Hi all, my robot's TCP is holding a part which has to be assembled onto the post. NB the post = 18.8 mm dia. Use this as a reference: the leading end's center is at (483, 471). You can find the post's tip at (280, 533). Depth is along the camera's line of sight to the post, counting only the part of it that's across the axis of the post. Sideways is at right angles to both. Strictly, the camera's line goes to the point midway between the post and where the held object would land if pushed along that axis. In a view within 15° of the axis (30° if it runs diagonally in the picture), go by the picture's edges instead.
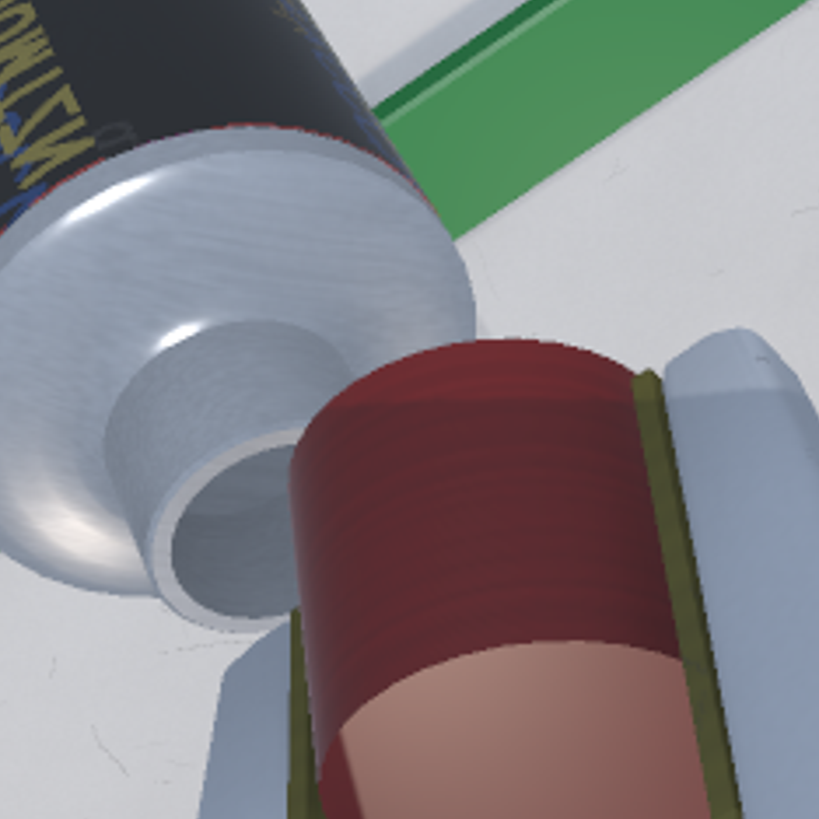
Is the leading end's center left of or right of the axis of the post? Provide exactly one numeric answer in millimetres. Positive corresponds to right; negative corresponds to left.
13.6
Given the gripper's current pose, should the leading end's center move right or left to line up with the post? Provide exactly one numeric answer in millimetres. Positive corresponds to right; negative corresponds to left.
-13.6
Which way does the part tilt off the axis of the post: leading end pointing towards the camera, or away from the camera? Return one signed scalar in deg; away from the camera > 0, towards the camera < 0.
-2
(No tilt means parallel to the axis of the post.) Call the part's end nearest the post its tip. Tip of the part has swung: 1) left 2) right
2
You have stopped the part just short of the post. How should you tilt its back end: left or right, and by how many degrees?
Right, 15°
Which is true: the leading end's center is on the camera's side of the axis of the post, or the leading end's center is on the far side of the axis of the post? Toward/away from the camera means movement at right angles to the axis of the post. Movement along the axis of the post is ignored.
Camera's side
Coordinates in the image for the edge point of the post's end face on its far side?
(327, 616)
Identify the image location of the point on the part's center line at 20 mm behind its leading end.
(532, 741)
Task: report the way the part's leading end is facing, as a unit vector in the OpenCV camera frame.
[0.00, -0.65, 0.76]
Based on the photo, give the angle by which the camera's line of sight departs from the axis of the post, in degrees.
46°
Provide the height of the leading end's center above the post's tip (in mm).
10.3 mm
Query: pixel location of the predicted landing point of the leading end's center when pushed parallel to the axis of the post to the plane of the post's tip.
(425, 370)
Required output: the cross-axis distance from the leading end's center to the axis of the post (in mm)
15.4 mm
